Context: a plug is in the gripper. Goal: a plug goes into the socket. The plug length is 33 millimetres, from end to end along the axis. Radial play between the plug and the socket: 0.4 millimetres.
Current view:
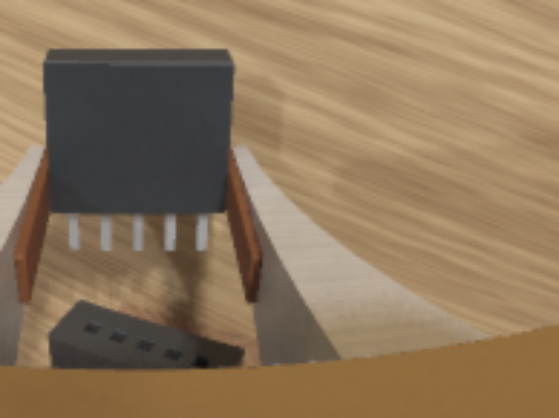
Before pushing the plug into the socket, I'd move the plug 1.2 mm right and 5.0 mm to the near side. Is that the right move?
No. Twist the plug 25.6° clockwise, as seen from its back end. Then make that move, and slide it straight in.
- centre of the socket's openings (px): (144, 344)
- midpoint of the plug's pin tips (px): (138, 247)
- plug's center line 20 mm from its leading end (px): (138, 137)
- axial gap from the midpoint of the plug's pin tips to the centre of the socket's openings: 17.0 mm
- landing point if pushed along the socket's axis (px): (137, 325)
